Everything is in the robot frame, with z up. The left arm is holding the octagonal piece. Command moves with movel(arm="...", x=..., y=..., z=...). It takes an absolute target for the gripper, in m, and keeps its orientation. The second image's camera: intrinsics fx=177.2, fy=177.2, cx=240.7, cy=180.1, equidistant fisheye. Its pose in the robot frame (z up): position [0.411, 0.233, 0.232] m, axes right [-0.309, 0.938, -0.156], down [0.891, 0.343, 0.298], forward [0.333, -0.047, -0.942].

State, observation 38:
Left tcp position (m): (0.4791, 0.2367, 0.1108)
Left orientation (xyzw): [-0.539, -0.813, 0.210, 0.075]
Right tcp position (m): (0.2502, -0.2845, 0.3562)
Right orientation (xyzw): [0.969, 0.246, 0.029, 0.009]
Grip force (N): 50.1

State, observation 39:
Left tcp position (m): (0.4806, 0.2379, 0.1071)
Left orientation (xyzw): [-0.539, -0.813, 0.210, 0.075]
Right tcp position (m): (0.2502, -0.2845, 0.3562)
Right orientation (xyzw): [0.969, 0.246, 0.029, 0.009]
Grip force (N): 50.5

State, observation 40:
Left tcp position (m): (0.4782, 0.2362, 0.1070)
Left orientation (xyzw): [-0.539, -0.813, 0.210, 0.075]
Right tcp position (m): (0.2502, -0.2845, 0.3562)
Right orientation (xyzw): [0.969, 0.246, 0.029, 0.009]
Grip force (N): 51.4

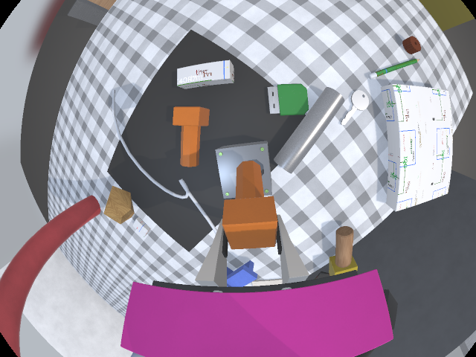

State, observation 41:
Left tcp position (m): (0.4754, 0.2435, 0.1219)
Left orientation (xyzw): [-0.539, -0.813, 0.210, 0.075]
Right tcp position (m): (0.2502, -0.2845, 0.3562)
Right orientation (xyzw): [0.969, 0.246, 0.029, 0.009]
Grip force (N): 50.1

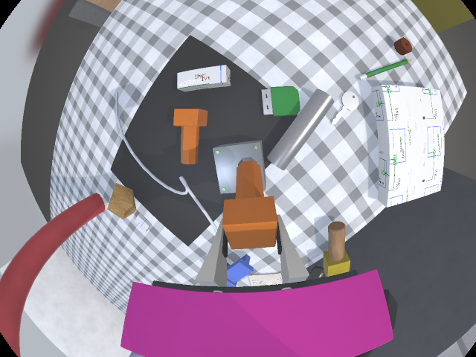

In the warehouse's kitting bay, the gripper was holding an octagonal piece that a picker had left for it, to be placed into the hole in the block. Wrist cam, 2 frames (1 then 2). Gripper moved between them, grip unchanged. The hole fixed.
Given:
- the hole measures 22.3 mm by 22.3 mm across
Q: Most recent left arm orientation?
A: [-0.539, -0.813, 0.210, 0.075]

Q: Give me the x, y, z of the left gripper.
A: (0.4754, 0.2435, 0.1219)

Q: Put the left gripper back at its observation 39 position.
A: movel(arm="left", x=0.4806, y=0.2379, z=0.1071)

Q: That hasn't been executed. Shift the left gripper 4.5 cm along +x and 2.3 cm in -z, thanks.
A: movel(arm="left", x=0.5204, y=0.2435, z=0.0989)
